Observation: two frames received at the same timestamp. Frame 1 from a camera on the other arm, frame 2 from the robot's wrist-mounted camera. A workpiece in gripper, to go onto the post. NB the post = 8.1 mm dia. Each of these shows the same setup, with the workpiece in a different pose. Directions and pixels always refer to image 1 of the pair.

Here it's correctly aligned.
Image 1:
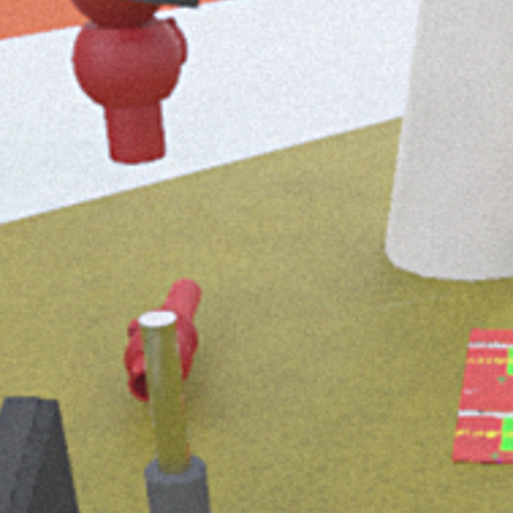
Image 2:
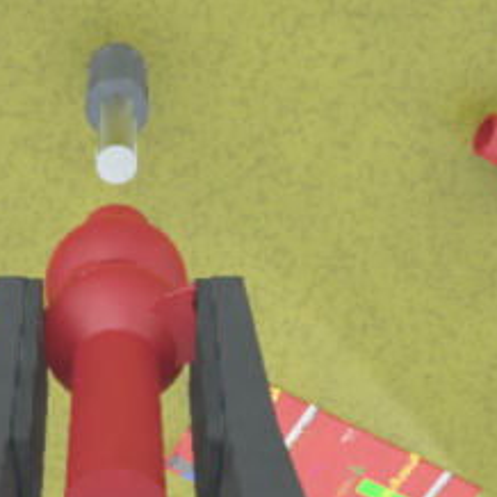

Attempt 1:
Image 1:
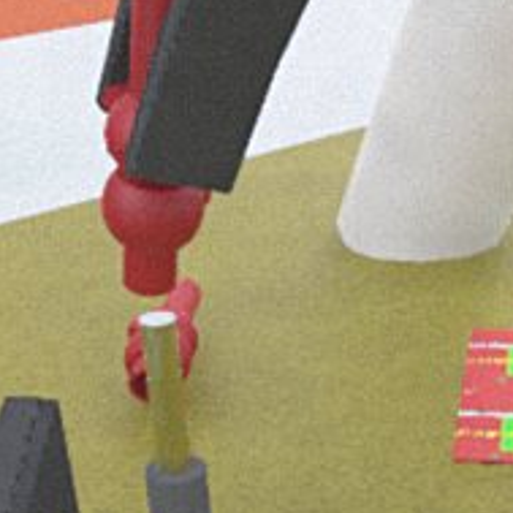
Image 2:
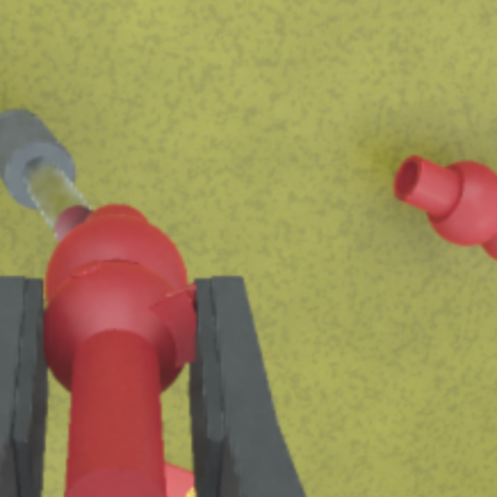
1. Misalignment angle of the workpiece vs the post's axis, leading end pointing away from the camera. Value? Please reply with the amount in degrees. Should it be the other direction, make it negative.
12.0
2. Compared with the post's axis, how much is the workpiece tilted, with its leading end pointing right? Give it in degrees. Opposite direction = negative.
-8.0
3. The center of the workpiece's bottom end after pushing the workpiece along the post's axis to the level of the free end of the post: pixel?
(152, 309)

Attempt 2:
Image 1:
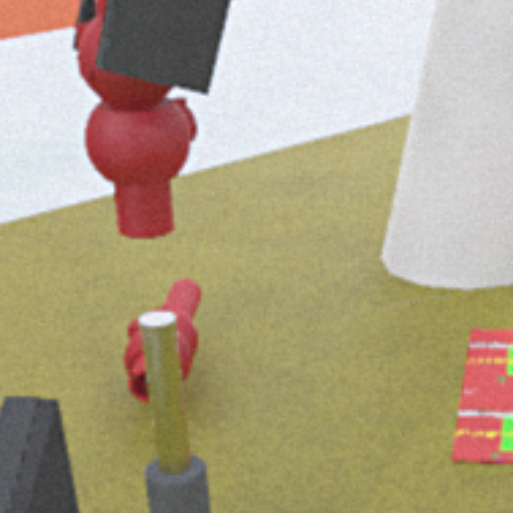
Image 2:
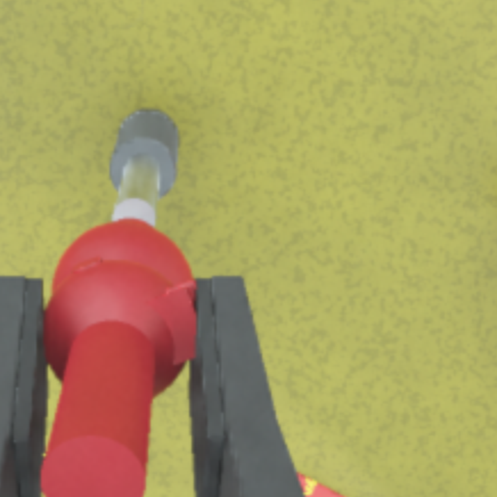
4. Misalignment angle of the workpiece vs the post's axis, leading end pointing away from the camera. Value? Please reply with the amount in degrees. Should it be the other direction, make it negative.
-0.3
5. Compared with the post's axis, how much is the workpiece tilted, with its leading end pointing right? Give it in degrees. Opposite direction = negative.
-1.4
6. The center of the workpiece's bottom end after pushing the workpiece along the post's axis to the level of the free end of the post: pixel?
(156, 318)

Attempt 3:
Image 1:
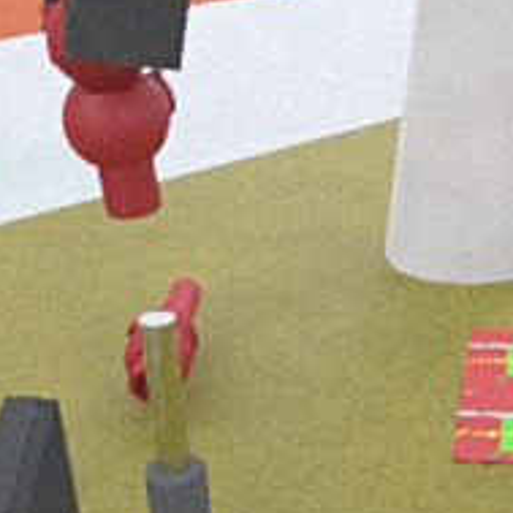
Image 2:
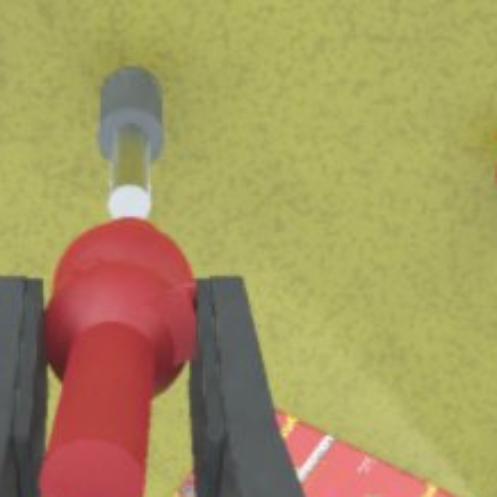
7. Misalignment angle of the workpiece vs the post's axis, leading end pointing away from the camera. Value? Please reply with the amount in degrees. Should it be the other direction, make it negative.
3.6
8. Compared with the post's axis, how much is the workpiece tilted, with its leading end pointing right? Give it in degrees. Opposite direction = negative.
4.2
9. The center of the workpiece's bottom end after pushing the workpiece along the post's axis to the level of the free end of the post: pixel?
(148, 319)

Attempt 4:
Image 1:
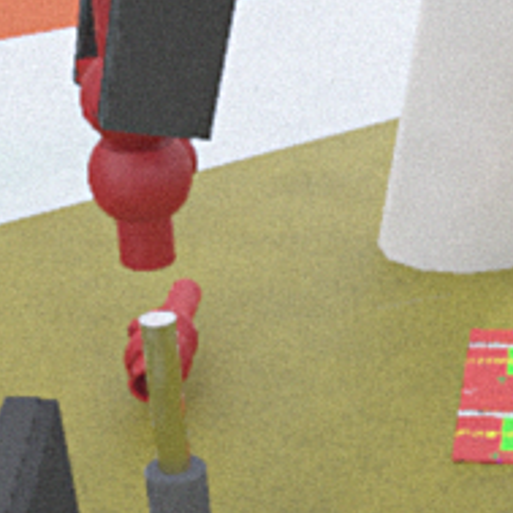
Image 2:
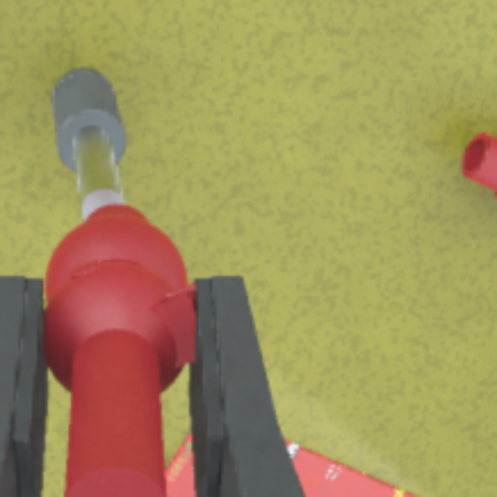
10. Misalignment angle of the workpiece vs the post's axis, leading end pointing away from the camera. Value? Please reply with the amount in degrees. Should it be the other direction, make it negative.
4.4
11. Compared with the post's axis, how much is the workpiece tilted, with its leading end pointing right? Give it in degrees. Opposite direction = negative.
-1.0
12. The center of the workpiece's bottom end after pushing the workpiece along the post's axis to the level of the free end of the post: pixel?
(155, 316)
